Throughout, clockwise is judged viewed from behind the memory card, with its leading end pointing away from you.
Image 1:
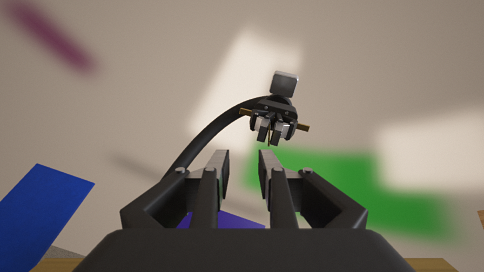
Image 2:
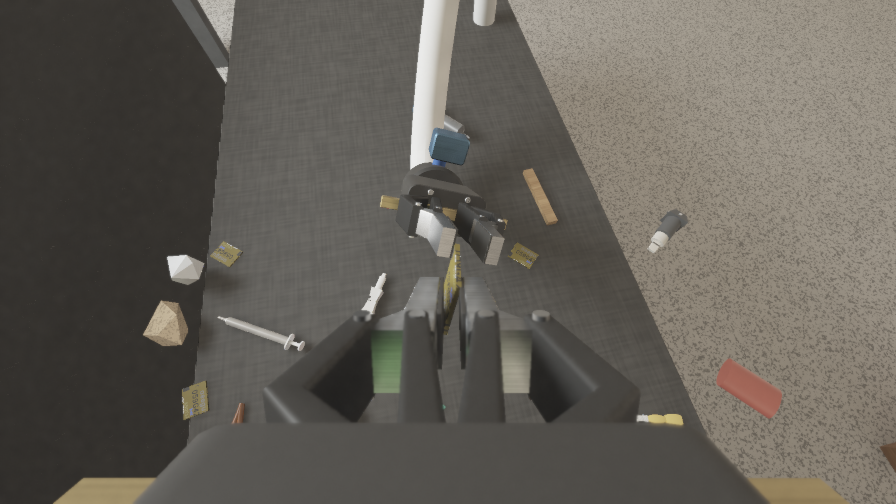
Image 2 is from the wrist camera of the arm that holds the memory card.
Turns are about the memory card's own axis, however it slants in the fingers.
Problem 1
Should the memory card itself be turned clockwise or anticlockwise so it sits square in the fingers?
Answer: anticlockwise
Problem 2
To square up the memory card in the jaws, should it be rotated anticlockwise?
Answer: yes
